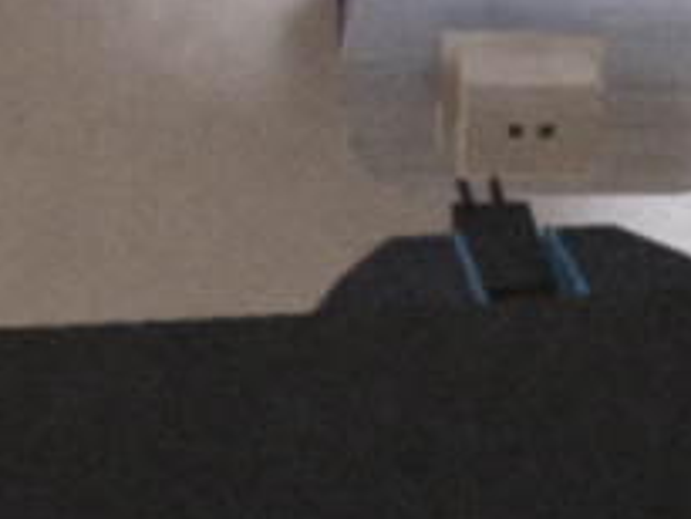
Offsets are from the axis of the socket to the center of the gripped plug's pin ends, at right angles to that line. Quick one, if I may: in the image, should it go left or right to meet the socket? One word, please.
right
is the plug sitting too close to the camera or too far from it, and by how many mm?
too far from the camera, 2.4 mm
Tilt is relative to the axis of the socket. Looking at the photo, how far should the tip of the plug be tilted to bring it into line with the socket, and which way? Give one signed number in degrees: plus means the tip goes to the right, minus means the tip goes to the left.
4°
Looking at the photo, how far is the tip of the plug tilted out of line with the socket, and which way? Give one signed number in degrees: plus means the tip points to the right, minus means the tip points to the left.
-4°
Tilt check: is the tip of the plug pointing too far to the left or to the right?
left
